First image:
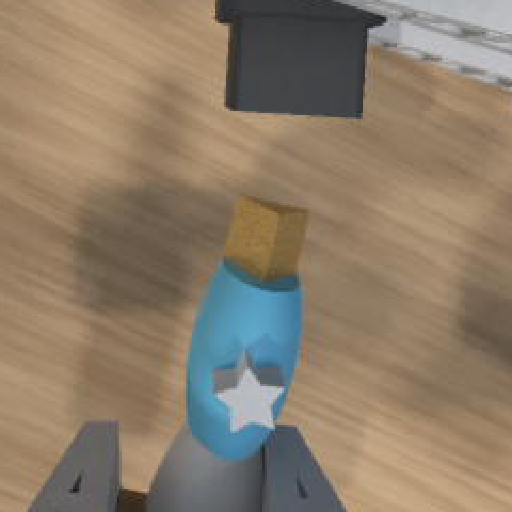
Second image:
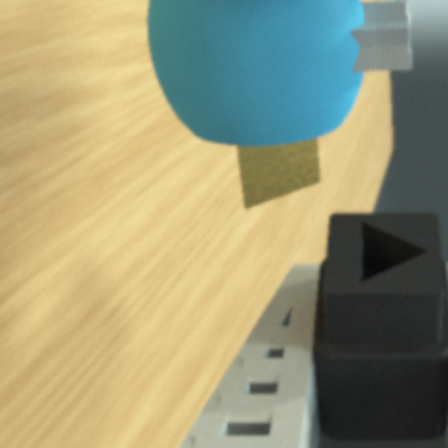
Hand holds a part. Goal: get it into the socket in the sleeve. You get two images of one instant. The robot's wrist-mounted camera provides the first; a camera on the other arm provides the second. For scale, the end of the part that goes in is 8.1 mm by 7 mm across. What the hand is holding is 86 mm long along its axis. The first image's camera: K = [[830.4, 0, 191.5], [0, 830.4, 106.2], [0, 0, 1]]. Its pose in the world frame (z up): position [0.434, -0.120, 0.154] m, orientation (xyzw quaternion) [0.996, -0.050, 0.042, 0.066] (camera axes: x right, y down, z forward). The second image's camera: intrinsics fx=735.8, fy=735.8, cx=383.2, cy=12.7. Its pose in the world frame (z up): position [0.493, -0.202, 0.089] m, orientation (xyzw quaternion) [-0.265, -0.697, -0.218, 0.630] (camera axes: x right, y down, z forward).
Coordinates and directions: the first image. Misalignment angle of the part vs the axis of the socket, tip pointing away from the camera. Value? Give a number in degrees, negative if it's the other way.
-1
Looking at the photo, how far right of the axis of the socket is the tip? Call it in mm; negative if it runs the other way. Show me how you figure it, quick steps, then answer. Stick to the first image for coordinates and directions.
Tip at (276, 206), socket at (288, 111)
Gap along the axis ≈ 10.5 mm
Pushed straight in, it lands at (282, 107)
Its miss has a component of 5.5 px left
Scale that way ≈ 10.21 px/mm
Offset = 5.5 / 10.21 = 0.5 mm
Answer: -0.5
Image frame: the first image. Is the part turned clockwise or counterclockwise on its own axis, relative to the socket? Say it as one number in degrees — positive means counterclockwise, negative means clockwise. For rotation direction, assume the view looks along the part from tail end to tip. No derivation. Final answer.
1
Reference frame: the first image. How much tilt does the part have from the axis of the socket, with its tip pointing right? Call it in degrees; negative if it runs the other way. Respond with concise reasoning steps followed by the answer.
Tip at (276, 206)
30 mm back along its center line: (212, 473)
If it were straight, that would be at (256, 484)
The difference has a component of 44.9 px left
At about 9.32 px/mm, that's 44.9 / 9.32 = 4.8 mm
Its tail end leans asin(4.8 / 30) = 9° that way, so its tip points right
Answer: 9
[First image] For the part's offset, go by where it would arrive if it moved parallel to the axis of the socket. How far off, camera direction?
11.0 mm too far from the camera.
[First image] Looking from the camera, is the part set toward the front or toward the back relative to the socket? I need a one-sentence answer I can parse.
It is set toward the back.
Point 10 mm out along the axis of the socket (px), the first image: (280, 219)
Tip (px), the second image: (274, 184)
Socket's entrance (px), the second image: (383, 250)
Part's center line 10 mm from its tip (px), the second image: (264, 96)
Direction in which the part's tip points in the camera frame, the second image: [0.04, 0.93, 0.37]
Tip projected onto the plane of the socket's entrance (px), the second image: (281, 257)
